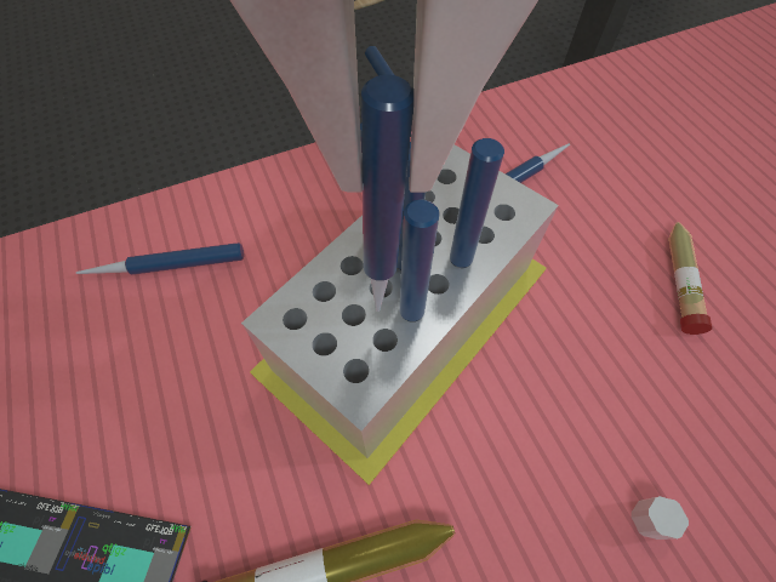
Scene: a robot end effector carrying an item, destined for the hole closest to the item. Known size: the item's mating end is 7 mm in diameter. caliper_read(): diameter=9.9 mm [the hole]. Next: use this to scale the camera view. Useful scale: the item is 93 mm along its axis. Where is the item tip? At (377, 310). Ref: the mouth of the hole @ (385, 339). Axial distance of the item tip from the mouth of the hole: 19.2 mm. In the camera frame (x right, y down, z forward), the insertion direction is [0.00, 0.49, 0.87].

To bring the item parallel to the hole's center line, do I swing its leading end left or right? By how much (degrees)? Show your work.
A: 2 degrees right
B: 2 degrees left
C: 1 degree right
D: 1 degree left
Leading end at (377, 310)
50 mm back along its center line: (381, 225)
If it were straight, that would be at (374, 226)
The difference has a component of 7.8 px right
At about 3.69 px/mm, that's 7.8 / 3.69 = 2.1 mm
Its back end leans asin(2.1 / 50) = 2° that way, so its leading end points left
Answer: A

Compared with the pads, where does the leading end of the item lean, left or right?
left

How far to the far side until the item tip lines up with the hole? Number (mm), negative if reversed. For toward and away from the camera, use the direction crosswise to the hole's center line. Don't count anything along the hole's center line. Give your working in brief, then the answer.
Leading end at (377, 310), hole at (385, 339)
Gap along the axis ≈ 19.2 mm
Pushed straight in, it lands at (378, 331)
Its miss has a component of 8.4 px to the far side
Scale that way ≈ 2.3 px/mm
Offset = 8.4 / 2.3 = 3.7 mm
Answer: -3.7
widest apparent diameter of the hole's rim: 25 px
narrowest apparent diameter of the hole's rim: 23 px
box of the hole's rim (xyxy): [372, 328, 397, 351]
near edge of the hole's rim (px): (385, 351)
